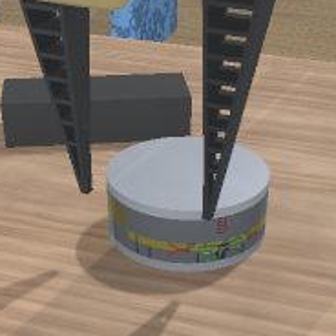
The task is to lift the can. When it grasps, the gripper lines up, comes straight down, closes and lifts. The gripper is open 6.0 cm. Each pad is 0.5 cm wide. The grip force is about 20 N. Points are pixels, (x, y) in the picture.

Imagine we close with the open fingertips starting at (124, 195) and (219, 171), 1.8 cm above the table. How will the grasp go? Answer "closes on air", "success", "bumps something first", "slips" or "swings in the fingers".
bumps something first
